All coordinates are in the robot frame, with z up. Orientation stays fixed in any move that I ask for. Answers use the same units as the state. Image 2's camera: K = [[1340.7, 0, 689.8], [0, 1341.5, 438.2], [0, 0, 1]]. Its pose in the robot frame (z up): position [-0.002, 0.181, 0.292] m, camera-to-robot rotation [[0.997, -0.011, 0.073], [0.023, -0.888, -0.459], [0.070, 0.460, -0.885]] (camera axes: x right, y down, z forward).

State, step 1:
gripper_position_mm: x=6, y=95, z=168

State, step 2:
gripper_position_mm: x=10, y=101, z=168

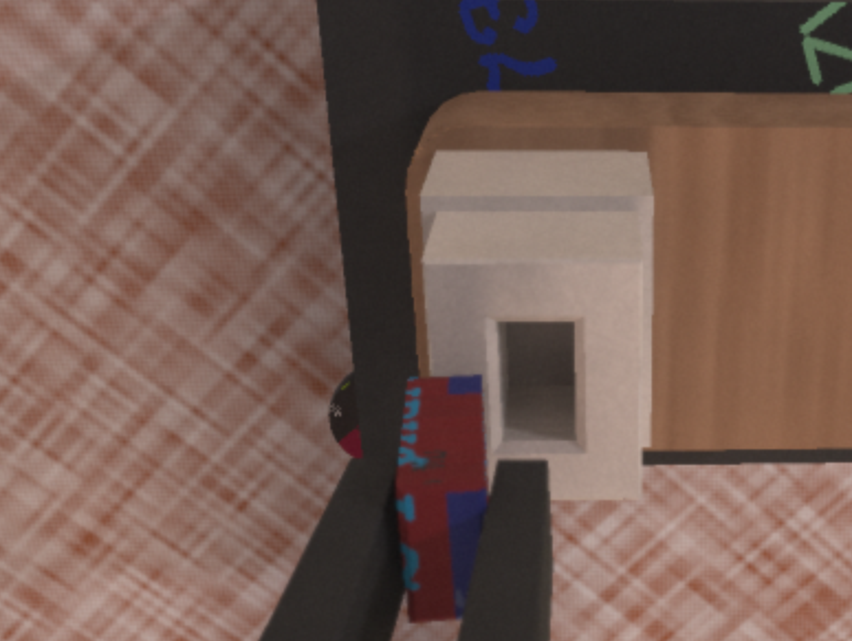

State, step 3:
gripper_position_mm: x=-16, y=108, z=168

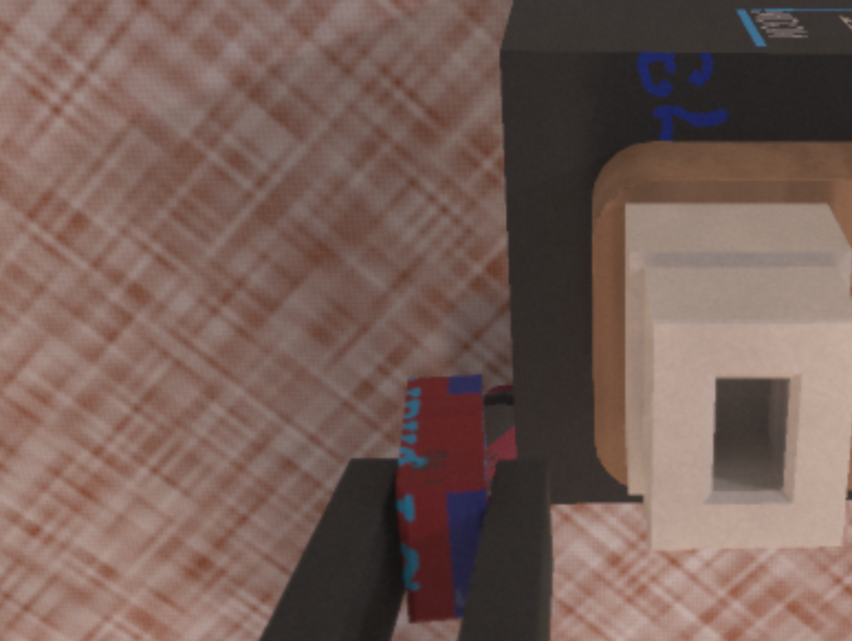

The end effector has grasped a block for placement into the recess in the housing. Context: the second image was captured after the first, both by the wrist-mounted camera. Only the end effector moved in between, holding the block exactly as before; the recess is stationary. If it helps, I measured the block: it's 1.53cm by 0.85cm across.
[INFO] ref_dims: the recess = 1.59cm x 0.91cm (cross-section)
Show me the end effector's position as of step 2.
x=10, y=101, z=168

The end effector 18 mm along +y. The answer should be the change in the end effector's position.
x=0, y=18, z=0
